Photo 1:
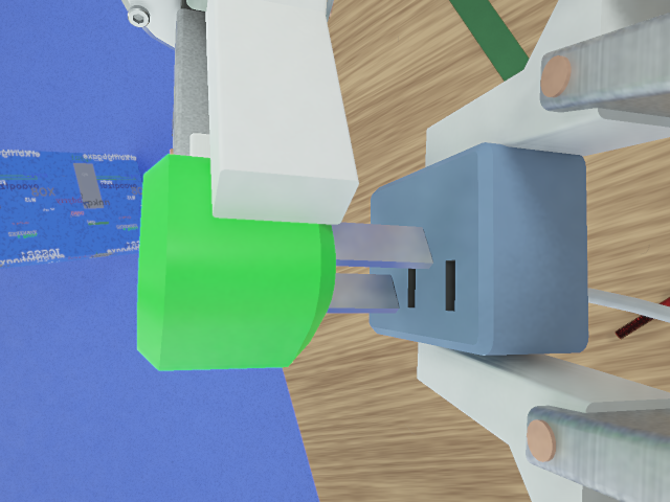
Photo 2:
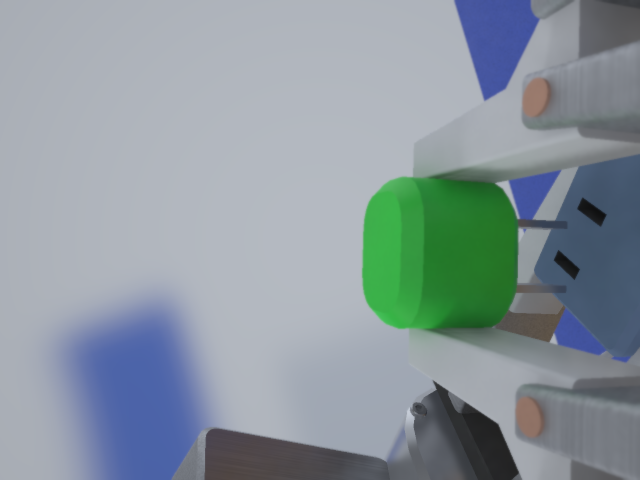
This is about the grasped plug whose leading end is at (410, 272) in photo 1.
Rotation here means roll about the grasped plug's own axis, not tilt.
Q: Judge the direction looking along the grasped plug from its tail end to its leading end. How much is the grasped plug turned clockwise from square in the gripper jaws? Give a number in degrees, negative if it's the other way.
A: 0
